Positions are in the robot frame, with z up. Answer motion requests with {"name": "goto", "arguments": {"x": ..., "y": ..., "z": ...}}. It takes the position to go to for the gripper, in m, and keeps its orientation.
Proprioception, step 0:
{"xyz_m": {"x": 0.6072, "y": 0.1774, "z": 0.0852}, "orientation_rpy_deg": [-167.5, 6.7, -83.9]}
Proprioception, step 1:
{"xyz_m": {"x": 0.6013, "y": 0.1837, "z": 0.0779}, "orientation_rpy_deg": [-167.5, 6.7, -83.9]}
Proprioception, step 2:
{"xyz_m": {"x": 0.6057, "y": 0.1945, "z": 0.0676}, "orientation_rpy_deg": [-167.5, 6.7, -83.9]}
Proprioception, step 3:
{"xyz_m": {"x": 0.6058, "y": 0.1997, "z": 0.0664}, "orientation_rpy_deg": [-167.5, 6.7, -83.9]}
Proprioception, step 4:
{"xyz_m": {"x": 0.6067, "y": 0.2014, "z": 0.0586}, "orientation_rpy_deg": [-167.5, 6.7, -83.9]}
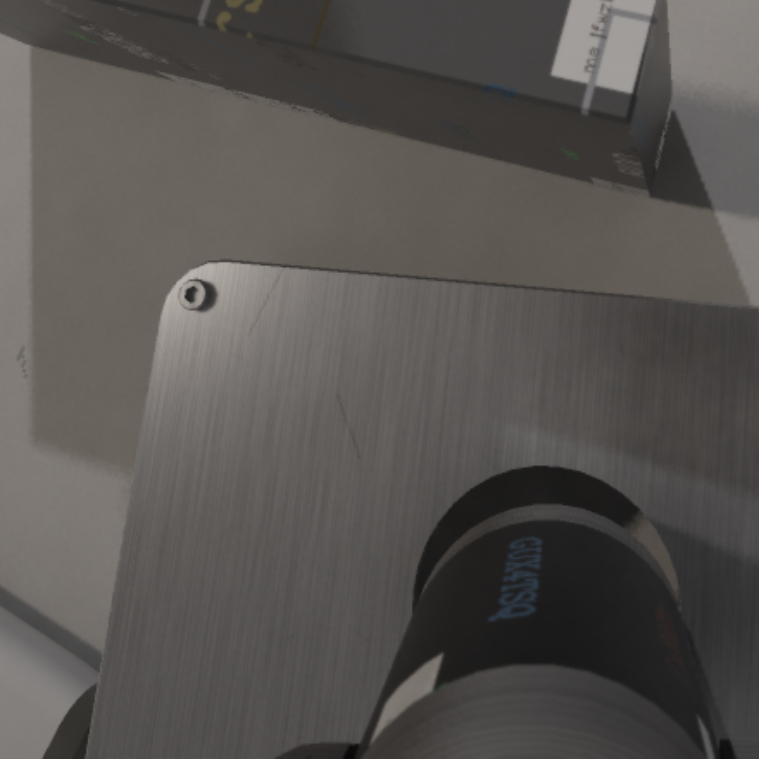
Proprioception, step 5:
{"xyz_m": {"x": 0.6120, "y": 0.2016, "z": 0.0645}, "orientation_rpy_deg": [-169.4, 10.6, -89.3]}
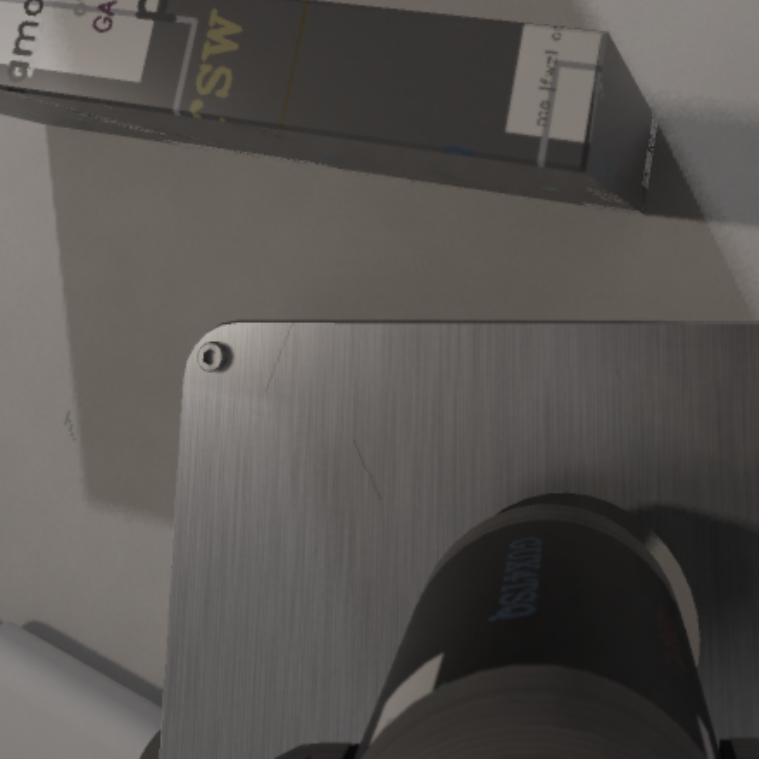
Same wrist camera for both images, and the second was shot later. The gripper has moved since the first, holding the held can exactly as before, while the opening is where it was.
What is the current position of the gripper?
{"x": 0.6120, "y": 0.2016, "z": 0.0645}
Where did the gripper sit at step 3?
{"x": 0.6058, "y": 0.1997, "z": 0.0664}
